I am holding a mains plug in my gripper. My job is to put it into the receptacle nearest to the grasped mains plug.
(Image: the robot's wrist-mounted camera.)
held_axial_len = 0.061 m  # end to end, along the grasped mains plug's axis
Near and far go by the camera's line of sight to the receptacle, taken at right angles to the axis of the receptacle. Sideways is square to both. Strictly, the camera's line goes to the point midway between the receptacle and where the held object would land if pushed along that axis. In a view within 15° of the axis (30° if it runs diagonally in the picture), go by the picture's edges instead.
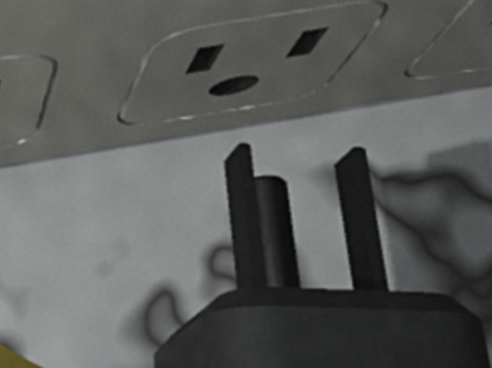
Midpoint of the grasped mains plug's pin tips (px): (279, 165)
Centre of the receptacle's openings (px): (245, 67)
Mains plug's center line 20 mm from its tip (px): (303, 346)
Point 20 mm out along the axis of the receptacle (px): (300, 228)
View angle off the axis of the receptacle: 71 deg
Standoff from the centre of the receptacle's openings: 12.7 mm
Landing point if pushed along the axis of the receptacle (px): (245, 65)
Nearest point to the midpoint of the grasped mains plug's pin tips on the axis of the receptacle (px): (279, 167)
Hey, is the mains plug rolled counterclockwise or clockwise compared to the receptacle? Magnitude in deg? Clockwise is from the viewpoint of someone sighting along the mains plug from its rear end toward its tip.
0 deg
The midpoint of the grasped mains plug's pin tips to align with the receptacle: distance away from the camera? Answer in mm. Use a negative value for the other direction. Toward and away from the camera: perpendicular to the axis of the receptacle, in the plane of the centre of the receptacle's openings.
0.8
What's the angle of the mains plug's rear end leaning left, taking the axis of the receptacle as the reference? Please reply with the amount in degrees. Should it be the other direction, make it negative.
11
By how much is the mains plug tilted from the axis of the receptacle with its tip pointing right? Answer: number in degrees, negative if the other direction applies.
11
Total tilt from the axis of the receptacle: 12 deg
